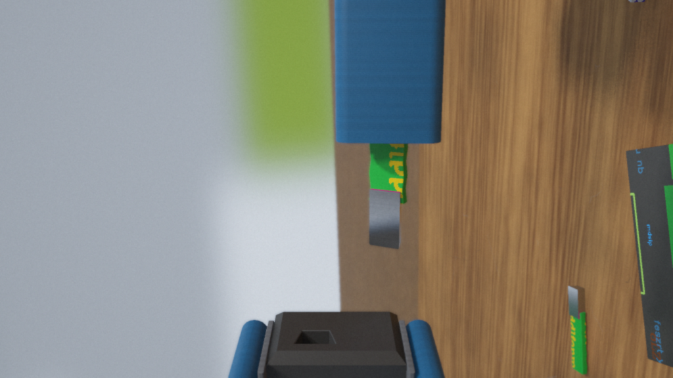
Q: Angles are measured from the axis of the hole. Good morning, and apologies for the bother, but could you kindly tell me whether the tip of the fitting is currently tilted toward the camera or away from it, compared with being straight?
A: Toward

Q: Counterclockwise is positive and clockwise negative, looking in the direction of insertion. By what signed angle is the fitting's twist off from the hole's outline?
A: -27°

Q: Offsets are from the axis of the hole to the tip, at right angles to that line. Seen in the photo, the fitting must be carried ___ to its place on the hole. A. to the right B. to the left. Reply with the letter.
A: B

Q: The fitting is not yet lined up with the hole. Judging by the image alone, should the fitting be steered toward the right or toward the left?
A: Toward the left

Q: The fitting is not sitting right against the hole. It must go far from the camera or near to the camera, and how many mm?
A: Near to the camera, by 24 mm.
